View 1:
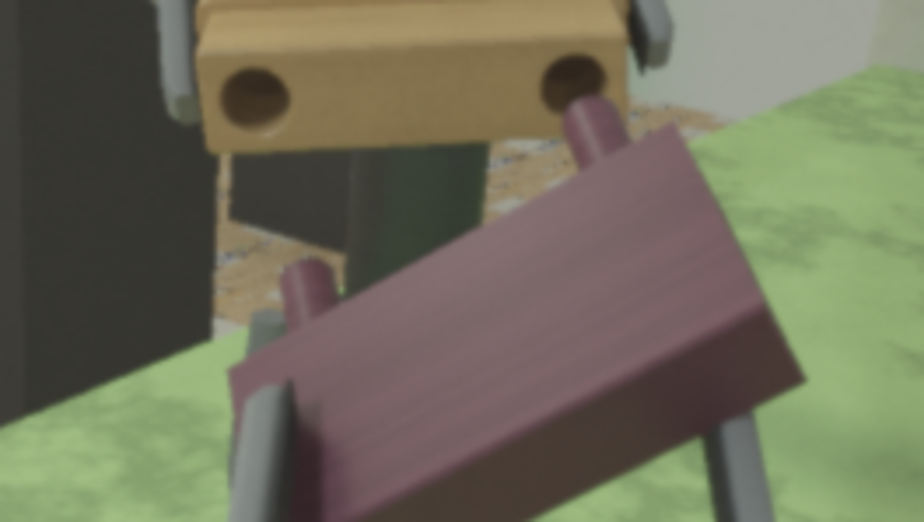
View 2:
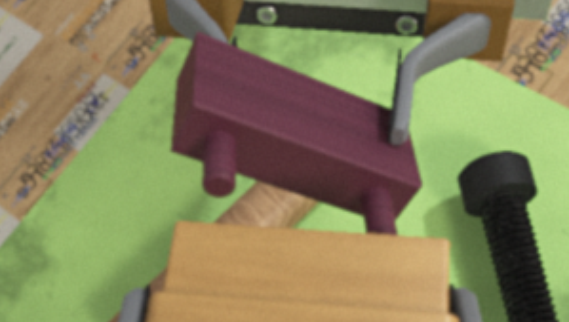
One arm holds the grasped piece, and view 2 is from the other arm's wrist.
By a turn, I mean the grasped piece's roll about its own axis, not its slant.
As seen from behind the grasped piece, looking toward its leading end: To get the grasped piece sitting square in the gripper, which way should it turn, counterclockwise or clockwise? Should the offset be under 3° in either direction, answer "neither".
clockwise
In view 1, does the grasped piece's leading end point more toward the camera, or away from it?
away
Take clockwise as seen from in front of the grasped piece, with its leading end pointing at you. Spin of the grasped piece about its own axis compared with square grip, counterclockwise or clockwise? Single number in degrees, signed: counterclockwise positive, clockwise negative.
-27
